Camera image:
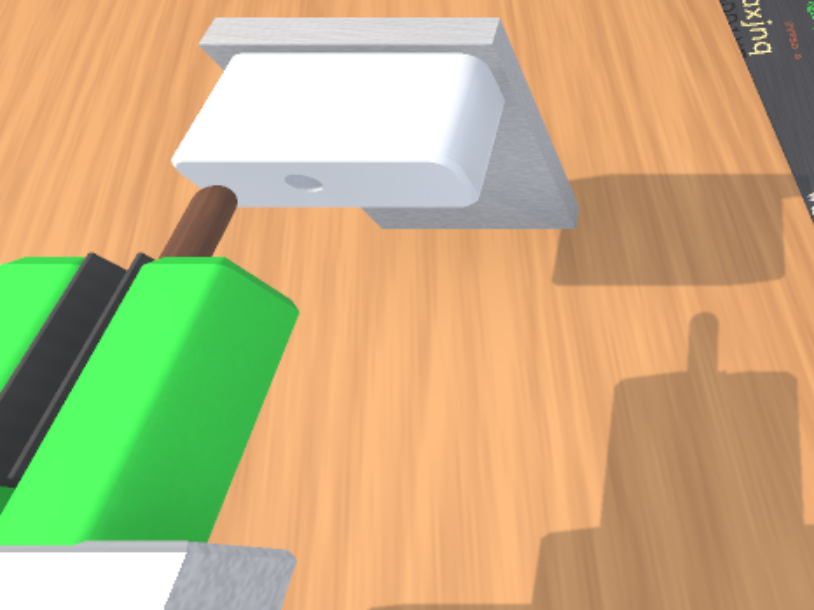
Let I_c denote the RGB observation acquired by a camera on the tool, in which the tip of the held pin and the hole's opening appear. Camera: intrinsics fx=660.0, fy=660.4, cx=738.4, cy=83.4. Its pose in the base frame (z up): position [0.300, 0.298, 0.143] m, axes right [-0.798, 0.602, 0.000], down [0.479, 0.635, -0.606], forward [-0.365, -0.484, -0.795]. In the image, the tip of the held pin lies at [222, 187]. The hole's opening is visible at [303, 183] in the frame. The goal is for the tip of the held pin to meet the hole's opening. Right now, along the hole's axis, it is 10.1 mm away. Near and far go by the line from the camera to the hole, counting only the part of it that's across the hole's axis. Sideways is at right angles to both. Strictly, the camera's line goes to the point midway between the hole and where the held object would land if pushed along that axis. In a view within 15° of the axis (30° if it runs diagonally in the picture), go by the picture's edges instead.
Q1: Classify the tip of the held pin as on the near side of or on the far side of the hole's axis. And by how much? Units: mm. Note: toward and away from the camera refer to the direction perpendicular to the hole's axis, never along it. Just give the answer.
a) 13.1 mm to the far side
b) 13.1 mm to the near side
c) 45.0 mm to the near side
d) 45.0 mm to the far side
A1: b

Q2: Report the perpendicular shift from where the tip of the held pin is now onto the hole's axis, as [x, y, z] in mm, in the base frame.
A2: [0.0, 0.0, -16.9]

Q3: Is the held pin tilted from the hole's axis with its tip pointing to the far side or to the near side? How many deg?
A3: 0°

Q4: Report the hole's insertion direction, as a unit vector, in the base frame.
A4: [-0.60, -0.80, 0.00]

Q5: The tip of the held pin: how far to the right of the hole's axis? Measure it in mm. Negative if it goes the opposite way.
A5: -10.6

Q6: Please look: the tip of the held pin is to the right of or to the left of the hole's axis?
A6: left

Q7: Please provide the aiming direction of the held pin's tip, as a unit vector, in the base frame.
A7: [-0.60, -0.80, 0.00]
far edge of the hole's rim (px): [300, 189]
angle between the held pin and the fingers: 0°
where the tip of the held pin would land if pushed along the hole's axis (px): [251, 134]
